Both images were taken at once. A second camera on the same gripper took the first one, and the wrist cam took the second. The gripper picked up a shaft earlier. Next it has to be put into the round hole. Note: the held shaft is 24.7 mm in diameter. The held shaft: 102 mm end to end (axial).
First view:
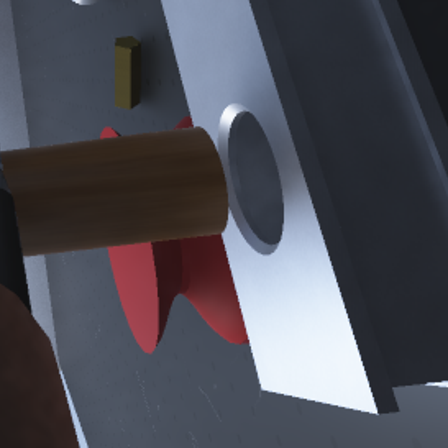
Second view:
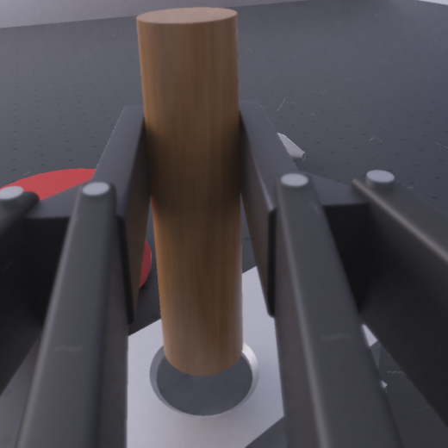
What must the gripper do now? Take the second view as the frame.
It's lined up and straight, so guide it straight in.
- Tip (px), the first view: (207, 179)
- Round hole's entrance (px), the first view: (247, 177)
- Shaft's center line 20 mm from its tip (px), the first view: (120, 190)
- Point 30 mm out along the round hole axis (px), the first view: (116, 193)
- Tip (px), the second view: (203, 344)
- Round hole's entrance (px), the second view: (204, 369)
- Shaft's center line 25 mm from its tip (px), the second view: (199, 276)
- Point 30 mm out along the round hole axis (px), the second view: (200, 290)
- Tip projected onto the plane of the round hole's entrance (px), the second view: (204, 365)
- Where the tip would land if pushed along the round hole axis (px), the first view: (244, 174)
